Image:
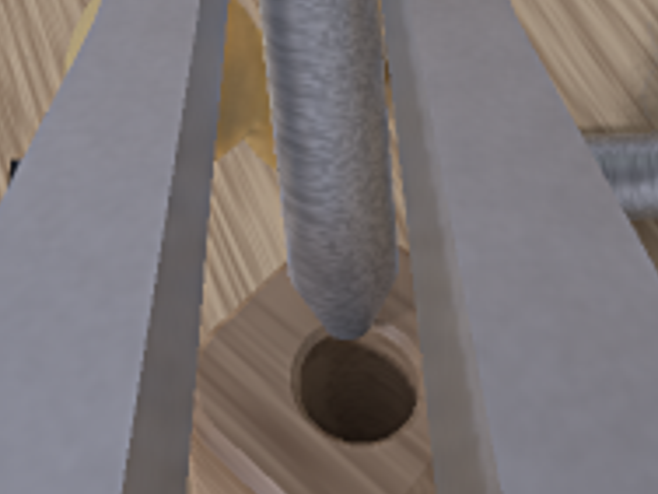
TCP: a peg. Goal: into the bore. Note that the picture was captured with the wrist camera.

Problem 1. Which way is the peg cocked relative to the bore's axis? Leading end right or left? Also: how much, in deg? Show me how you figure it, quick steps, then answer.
Leading end at x=348, y=319
30 mm back along its center line: x=328, y=106
If it were straight, that would be at x=350, y=133
The difference has a component of 23.0 px left
At about 9.0 px/mm, that's 23.0 / 9.0 = 2.6 mm
Its rear end leans asin(2.6 / 30) = 5° that way, so its leading end points right
So: 5° right

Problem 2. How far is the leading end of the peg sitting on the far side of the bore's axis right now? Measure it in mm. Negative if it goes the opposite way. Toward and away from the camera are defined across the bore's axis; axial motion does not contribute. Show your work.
Leading end at x=348, y=319, bore at x=358, y=377
Gap along the axis ≈ 0.7 mm
Pushed straight in, it lands at x=348, y=322
Its miss has a component of 54.2 px away from the camera
Scale that way ≈ 7.73 px/mm
Offset = 54.2 / 7.73 = 7.0 mm
So: 7.0

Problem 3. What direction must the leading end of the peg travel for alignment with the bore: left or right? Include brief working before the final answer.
Leading end at x=348, y=319, bore at x=358, y=377
Gap along the axis ≈ 0.7 mm
Pushed straight in, it lands at x=348, y=322
Its miss has a component of 10.9 px left
Scale that way ≈ 8.41 px/mm
Offset = 10.9 / 8.41 = 1.3 mm
So: right

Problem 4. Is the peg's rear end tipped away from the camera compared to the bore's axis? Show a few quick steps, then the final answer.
If it were straight, the peg would be seen about 37° from end-on
It's seen about 46° from end-on
Its rear end leans 46 - 37 = 9° away from the camera, so its leading end points toward the camera
So: yes
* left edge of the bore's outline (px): x=298, y=374
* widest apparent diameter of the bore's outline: 122 px
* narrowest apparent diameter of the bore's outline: 113 px
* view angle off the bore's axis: 34°
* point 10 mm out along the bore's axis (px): x=359, y=319
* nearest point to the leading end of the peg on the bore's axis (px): x=358, y=373
